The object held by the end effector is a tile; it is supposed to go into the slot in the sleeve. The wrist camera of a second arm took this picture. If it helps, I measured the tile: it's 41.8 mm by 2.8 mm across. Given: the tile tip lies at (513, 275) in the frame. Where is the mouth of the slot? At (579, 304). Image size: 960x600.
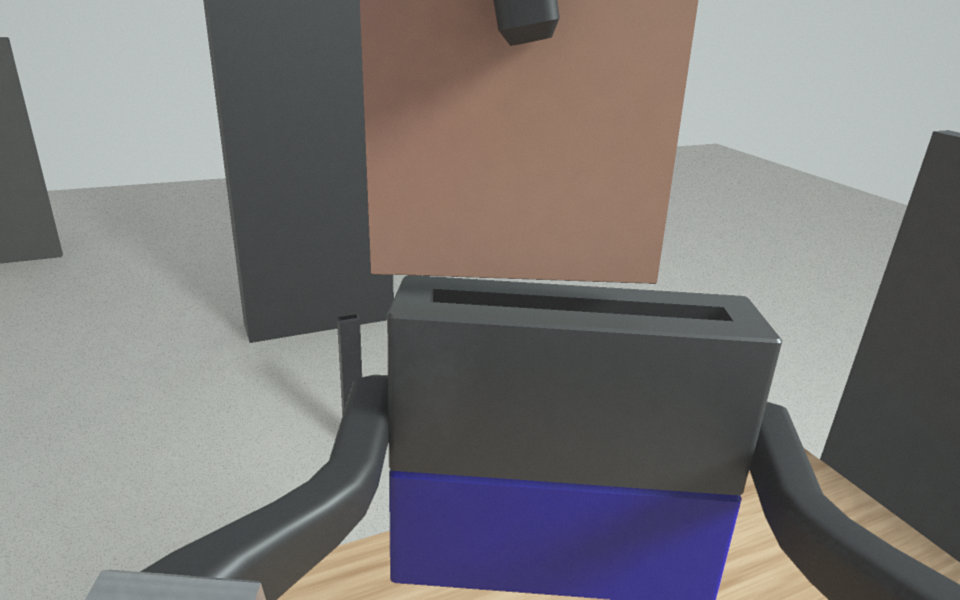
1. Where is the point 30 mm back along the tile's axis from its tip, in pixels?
(524, 61)

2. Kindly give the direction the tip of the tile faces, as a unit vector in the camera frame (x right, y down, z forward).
[-0.03, 0.91, 0.40]

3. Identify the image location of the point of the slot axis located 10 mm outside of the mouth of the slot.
(586, 240)

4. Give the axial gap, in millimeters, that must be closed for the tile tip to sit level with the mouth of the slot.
3.5 mm

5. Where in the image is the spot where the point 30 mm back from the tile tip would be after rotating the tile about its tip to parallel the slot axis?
(528, 61)

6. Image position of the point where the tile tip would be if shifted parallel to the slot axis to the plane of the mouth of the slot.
(511, 297)

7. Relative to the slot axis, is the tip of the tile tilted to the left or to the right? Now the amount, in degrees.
Right, 1°

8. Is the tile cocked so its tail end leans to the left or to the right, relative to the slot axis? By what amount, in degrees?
Left, 1°

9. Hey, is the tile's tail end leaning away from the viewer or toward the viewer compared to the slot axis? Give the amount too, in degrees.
0°

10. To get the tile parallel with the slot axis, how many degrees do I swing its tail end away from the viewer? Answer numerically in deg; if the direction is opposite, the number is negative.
0

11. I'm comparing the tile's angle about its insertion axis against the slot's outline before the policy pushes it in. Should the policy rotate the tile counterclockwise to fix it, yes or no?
No.

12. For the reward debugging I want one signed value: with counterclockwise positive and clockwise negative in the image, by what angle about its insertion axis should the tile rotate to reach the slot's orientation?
-2°
